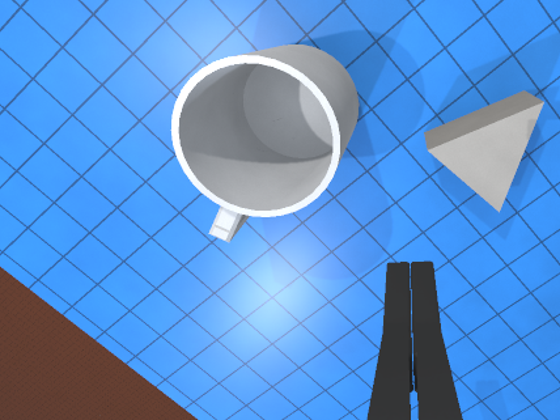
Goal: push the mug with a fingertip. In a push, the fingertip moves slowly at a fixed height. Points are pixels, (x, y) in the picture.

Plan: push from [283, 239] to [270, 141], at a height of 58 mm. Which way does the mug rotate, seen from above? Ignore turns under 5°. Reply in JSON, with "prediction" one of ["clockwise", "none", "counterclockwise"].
{"prediction": "none"}
